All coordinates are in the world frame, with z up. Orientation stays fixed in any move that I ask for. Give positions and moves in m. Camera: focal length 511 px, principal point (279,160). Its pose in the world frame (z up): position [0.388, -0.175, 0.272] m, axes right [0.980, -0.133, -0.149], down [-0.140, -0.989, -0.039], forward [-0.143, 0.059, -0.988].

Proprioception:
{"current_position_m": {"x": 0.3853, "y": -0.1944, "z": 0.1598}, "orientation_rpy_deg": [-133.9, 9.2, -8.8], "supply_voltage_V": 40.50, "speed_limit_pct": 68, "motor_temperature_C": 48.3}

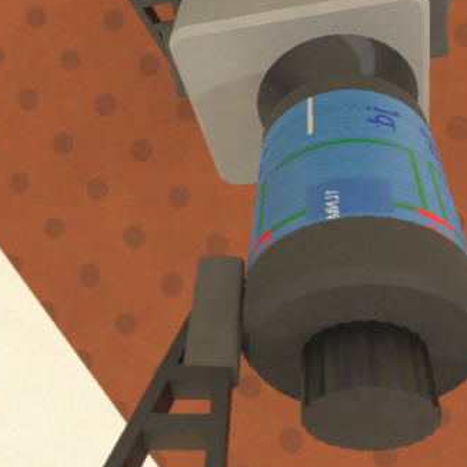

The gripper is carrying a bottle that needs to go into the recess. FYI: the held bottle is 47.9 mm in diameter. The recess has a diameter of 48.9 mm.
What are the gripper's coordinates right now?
{"x": 0.3853, "y": -0.1944, "z": 0.1598}
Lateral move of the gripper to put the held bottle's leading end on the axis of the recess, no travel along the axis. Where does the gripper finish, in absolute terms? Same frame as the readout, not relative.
{"x": 0.3846, "y": -0.1915, "z": 0.1629}
